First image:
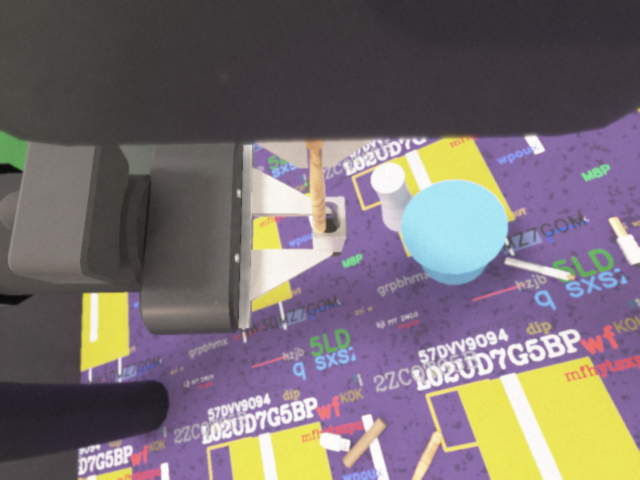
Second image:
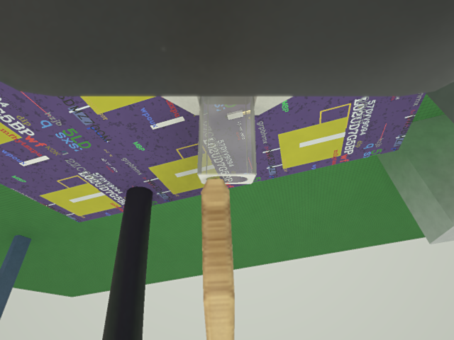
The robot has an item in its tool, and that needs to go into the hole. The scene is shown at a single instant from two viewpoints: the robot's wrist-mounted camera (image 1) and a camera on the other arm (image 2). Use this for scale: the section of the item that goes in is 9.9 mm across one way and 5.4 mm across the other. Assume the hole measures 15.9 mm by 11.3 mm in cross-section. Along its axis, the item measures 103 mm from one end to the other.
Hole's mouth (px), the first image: [328, 217]
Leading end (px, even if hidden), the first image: [319, 225]
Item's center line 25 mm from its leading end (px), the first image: [318, 206]
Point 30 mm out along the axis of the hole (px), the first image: [330, 195]
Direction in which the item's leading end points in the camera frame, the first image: [0.02, 0.27, 0.96]
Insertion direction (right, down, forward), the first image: [0.00, 0.22, 0.98]
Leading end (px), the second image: [214, 180]
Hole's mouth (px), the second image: [227, 179]
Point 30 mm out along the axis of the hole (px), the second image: [227, 264]
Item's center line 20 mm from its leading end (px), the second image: [216, 238]
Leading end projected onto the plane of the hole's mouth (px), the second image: [214, 176]
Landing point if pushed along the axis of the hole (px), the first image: [319, 226]
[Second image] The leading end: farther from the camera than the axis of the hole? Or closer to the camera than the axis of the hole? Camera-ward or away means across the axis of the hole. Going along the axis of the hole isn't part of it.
Closer
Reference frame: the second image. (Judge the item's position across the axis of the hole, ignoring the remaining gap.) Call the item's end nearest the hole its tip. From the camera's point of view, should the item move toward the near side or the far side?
Toward the far side.
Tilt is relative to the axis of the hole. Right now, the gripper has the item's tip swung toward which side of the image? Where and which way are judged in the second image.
Left
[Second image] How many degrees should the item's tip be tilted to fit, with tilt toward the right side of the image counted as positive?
3°
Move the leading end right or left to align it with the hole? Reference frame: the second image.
Right
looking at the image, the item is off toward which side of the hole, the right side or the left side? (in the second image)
the left side
